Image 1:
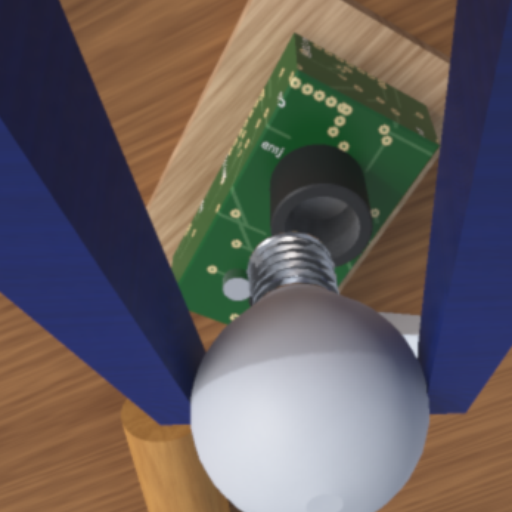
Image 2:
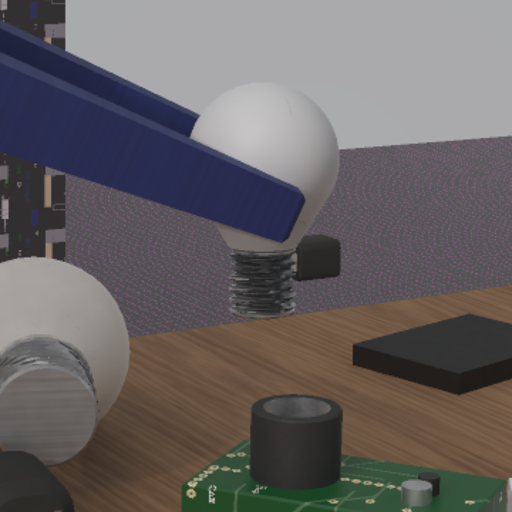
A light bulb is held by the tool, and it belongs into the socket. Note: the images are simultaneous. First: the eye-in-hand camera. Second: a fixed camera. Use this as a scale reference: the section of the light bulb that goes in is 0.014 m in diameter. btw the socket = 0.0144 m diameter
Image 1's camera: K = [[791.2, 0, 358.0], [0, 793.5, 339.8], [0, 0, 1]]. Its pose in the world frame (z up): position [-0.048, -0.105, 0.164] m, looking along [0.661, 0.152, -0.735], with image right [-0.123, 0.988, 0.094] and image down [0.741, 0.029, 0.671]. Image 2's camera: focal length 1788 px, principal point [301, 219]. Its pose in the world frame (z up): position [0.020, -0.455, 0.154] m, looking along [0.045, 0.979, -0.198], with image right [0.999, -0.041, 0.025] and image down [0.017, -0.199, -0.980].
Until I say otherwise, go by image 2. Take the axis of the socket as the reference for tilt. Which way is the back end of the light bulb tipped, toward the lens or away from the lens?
Away from the lens

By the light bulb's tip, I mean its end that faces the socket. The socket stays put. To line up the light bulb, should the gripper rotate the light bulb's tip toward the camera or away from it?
Rotate the tip 3° away from the camera.

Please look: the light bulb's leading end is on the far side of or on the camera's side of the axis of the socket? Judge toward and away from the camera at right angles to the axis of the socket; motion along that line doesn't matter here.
Camera's side

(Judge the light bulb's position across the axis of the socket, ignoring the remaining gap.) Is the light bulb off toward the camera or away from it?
toward

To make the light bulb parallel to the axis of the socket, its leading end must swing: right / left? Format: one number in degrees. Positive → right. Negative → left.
-1

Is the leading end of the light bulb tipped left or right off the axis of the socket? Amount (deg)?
Right, 1°

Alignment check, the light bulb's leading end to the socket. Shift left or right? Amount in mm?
Right, 7.7 mm

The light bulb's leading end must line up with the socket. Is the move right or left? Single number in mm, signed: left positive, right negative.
-7.7

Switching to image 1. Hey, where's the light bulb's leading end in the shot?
[290, 265]

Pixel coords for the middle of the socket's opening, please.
[322, 229]

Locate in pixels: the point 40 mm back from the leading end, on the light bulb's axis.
[317, 456]

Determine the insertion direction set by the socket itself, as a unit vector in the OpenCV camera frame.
[-0.09, -0.67, 0.74]

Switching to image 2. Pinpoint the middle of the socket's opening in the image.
[296, 407]

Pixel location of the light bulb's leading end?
[262, 312]

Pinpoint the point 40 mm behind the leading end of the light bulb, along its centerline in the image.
[263, 119]

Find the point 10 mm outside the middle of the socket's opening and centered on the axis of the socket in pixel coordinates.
[298, 361]

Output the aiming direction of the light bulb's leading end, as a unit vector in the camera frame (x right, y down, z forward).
[-0.01, 0.99, 0.15]

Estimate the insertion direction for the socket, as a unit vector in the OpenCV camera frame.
[-0.03, 0.98, 0.20]

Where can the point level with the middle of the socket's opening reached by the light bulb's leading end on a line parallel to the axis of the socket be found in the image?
[260, 417]

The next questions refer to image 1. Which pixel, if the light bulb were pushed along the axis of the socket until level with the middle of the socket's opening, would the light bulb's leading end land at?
[286, 191]

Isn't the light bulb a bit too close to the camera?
Yes

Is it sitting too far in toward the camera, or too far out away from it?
Too far in toward the camera
